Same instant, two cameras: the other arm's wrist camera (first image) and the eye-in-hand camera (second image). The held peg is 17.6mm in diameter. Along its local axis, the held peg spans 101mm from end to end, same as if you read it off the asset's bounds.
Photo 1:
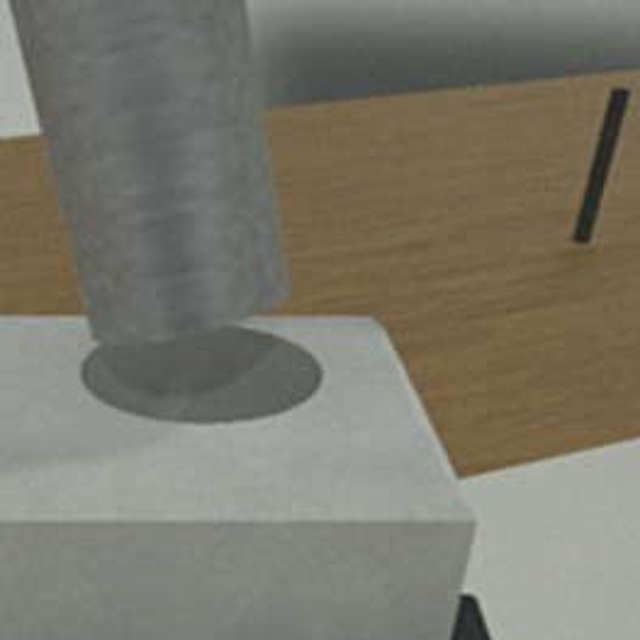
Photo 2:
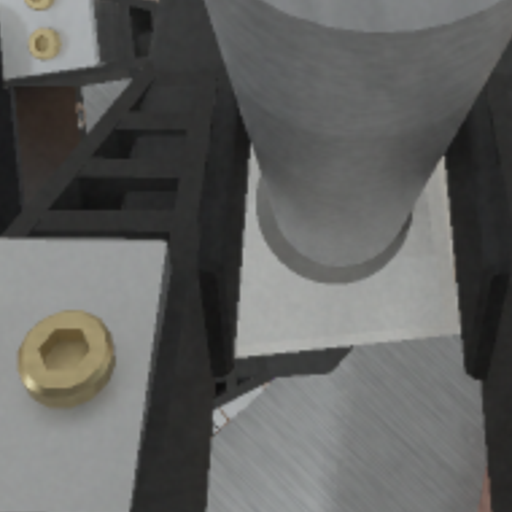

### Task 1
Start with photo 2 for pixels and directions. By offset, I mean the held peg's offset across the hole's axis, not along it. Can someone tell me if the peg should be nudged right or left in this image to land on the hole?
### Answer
It should be nudged left.

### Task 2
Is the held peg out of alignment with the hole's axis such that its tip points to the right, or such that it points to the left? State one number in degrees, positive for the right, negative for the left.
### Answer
-8

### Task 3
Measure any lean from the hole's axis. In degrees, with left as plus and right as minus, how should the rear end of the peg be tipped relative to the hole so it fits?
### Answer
+8°

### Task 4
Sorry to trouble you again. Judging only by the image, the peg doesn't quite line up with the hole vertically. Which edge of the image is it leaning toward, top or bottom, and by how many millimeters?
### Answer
Top, 1.2 mm

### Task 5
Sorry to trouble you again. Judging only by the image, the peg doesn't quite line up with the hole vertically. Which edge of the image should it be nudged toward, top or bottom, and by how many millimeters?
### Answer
Bottom, 1.2 mm

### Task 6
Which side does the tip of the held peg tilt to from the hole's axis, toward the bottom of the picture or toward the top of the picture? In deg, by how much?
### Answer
down, 14°
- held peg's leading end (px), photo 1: (189, 313)
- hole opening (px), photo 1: (201, 368)
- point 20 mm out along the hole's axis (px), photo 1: (207, 120)
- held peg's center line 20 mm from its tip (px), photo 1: (137, 54)
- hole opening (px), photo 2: (333, 202)
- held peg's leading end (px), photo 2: (339, 196)
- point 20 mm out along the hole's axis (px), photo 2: (310, 219)
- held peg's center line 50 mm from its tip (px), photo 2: (348, 109)
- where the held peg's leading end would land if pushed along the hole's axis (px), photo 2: (344, 193)
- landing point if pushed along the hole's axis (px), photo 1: (189, 361)
